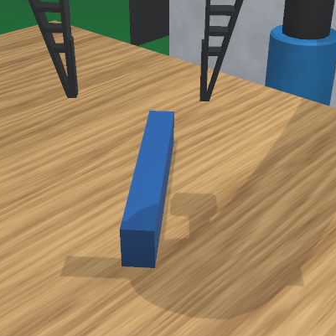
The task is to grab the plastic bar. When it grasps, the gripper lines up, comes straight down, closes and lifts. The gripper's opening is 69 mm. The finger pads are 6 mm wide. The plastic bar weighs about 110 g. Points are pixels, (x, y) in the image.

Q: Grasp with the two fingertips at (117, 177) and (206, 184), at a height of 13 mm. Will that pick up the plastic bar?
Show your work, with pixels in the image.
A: Way in: clear.
The fingers overlap it by 17 mm from their tips.
Width at the pads: 21 mm
Once gripped, the pads press on it head-on.
Weight: about 110 g
Center of mass: (151, 177), 1 mm horizontally from the middle of where it's gripped
The pads can hold that.
Answer: Yes.
